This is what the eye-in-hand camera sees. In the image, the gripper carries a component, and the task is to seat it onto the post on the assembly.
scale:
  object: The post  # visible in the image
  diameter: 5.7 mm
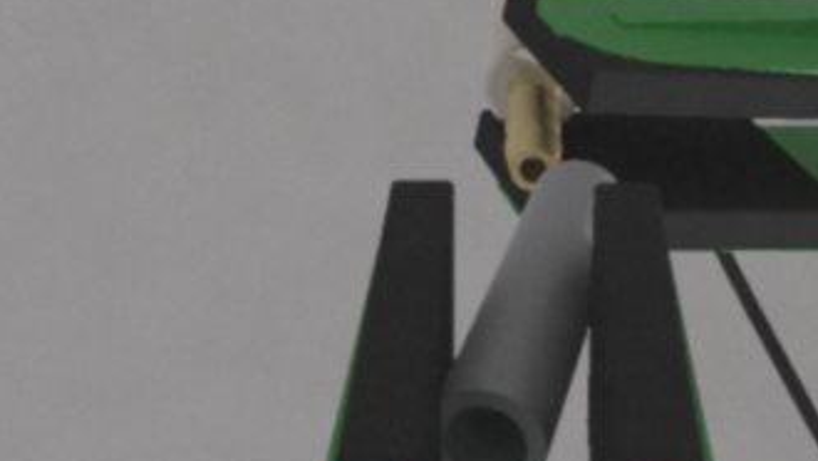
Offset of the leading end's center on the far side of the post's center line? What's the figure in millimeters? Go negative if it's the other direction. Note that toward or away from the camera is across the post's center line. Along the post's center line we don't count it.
+0.2
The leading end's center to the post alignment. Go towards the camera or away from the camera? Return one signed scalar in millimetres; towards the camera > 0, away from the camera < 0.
+0.2
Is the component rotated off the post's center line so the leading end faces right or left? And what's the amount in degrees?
12 degrees right
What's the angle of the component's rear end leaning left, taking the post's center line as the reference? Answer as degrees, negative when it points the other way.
+12
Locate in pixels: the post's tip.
[532, 170]
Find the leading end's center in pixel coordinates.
[579, 201]
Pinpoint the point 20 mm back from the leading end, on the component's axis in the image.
[535, 315]
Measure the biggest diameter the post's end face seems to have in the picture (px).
45
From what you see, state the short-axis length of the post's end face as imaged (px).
41
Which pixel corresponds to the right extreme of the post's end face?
[555, 169]
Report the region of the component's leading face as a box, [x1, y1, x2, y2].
[533, 159, 626, 244]
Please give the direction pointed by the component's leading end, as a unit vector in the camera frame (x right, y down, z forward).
[0.21, -0.28, 0.93]
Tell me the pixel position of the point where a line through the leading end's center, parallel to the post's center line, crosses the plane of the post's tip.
[577, 170]
